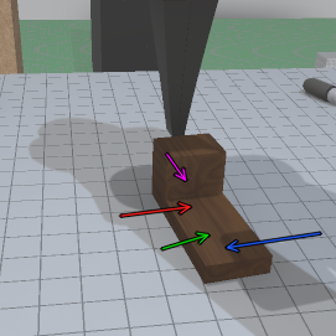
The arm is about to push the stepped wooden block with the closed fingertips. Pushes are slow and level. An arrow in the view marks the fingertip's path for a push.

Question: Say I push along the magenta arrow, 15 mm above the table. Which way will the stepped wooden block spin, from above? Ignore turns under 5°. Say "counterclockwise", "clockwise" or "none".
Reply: none
